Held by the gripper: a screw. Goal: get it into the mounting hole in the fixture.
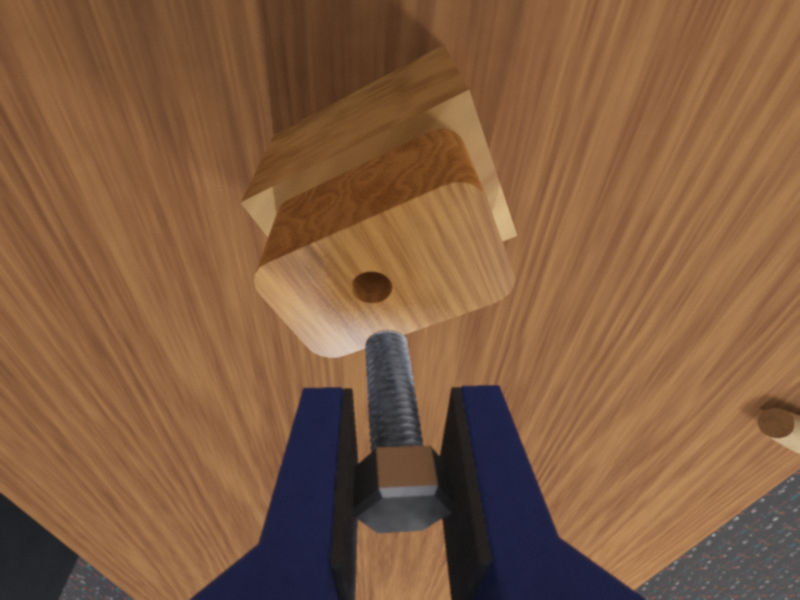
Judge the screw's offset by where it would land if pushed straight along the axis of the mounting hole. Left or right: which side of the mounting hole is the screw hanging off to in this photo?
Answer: right
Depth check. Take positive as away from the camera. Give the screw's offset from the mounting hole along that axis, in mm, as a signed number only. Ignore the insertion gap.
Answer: +3.4
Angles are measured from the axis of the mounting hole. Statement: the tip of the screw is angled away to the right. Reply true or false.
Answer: false
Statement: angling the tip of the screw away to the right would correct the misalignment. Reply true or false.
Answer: true
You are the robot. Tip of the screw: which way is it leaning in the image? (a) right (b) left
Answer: b
